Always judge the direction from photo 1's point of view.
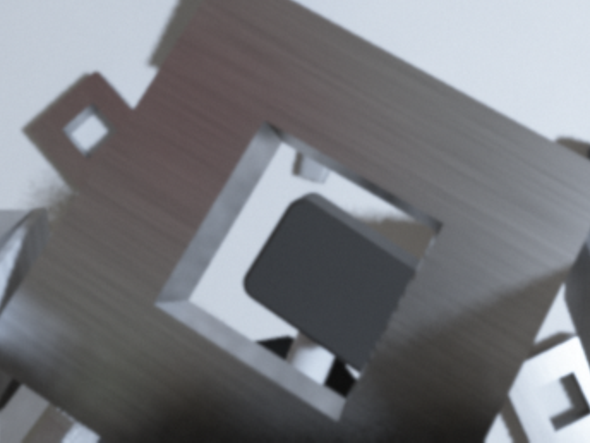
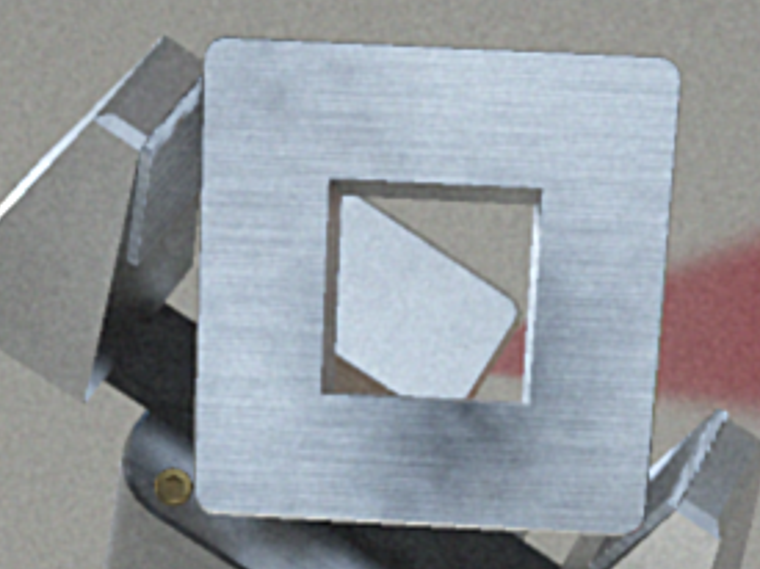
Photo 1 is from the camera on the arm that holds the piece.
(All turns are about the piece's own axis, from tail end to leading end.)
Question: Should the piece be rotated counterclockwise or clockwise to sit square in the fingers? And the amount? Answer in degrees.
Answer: counterclockwise, 30°
